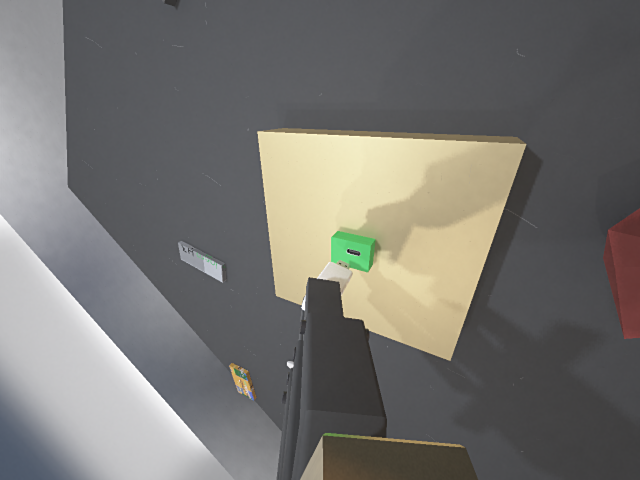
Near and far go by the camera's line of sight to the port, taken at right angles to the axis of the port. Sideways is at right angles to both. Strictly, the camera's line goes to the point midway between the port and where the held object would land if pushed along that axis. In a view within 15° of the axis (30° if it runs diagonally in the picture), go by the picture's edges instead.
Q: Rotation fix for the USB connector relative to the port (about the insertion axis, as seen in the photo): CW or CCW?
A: CCW
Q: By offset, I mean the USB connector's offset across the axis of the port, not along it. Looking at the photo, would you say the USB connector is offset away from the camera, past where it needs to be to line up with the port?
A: Yes
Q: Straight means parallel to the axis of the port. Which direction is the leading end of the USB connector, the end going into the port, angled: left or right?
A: left
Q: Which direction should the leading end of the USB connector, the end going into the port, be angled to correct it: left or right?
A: right
